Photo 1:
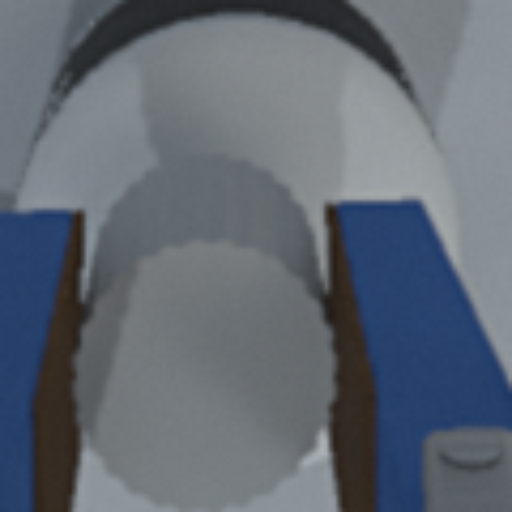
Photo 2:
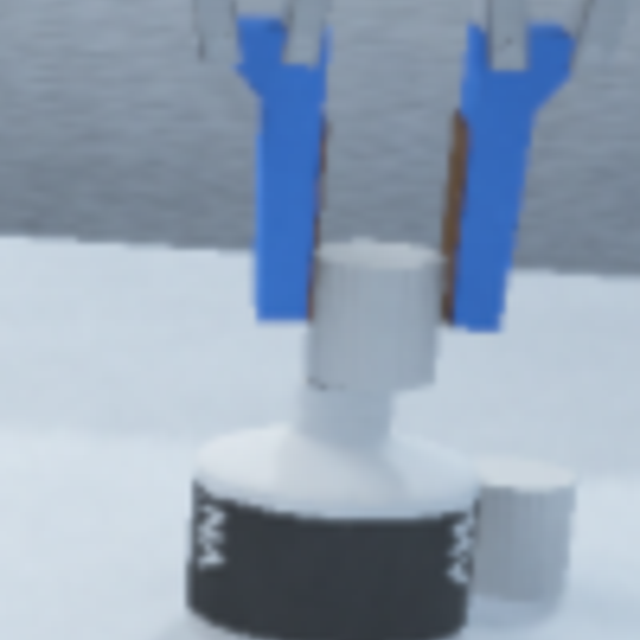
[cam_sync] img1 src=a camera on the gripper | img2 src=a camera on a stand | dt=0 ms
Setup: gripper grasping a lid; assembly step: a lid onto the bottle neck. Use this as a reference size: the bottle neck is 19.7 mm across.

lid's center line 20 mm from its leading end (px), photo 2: (377, 277)
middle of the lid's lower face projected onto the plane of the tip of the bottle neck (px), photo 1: (205, 261)
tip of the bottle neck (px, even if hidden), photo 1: (240, 316)
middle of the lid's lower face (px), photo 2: (367, 376)
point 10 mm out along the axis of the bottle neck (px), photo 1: (242, 360)
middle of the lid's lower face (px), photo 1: (205, 269)
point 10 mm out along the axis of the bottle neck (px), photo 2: (349, 329)
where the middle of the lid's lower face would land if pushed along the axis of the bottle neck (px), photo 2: (367, 386)
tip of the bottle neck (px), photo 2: (345, 378)

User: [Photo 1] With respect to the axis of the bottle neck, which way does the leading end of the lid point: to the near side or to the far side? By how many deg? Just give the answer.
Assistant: far side, 1°

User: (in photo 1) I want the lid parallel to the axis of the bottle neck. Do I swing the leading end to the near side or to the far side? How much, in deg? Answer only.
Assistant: near side, 1°
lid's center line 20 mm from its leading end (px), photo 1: (205, 353)

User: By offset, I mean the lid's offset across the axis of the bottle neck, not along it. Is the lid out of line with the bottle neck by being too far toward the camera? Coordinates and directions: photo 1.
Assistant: Yes

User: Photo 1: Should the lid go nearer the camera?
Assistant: No
